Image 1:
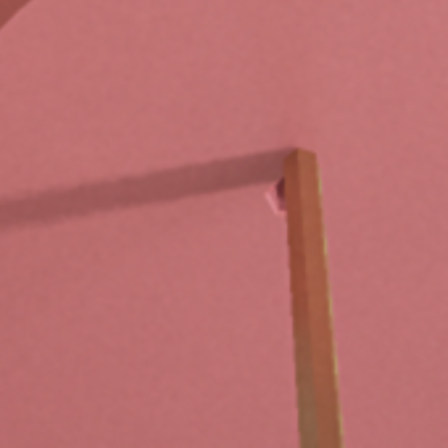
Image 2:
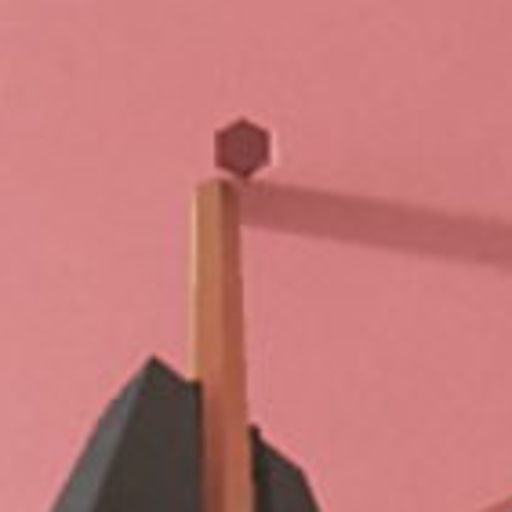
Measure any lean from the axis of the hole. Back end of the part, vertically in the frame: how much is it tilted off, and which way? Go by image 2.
6°, down
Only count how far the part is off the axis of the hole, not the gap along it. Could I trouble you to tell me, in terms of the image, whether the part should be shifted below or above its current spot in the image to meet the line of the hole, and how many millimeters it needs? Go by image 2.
Above, 3.4 mm
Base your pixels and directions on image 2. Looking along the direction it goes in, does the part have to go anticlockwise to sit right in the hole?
Yes
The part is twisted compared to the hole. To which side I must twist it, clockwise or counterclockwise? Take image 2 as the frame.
Counterclockwise
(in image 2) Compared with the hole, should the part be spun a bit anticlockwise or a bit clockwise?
anticlockwise
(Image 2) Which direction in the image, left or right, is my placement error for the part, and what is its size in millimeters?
Left, 2.0 mm
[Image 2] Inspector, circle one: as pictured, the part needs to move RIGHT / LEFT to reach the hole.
Right
